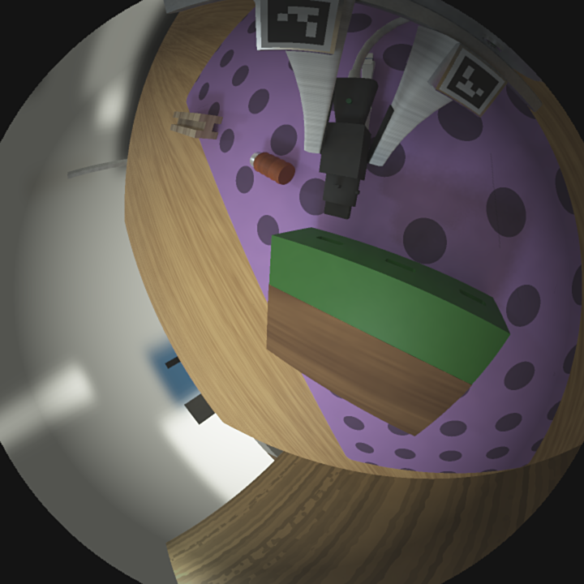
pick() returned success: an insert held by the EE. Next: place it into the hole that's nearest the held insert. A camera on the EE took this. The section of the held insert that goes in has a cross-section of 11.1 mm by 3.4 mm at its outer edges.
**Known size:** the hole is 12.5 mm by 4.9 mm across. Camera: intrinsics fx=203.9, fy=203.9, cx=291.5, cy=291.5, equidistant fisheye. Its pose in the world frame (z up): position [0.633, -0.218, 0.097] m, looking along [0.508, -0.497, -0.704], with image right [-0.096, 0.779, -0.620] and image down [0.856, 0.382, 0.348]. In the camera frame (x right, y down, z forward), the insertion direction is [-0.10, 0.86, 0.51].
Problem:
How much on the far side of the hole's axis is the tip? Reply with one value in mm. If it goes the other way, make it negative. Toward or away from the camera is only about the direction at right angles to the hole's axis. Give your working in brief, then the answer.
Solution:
Tip at (336, 216), hole at (330, 240)
Gap along the axis ≈ 10.6 mm
Pushed straight in, it lands at (332, 239)
Its miss has a component of 1.6 px further from the camera
Scale that way ≈ 0.56 px/mm
Offset = 1.6 / 0.56 = 2.9 mm
Answer: +2.9
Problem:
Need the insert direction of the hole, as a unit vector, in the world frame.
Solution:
[1.00, 0.00, 0.00]
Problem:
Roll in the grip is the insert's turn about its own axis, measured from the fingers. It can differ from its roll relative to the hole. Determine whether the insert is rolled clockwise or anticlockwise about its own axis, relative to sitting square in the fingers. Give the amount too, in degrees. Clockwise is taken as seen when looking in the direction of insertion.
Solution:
Clockwise, 29°
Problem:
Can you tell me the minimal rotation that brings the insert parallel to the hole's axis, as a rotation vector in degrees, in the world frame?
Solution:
[0, -2, 2]
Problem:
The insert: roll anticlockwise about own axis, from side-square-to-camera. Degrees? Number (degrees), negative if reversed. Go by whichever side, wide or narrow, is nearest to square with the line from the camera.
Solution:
-17
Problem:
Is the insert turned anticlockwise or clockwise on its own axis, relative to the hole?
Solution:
Anticlockwise
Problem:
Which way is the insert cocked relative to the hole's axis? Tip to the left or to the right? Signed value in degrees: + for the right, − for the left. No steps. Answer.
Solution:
-1
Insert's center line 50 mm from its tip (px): (351, 105)
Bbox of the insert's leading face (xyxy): [323, 213, 349, 219]
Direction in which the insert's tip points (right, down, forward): [-0.09, 0.83, 0.55]
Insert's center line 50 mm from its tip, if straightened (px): (350, 107)
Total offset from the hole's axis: 3.0 mm
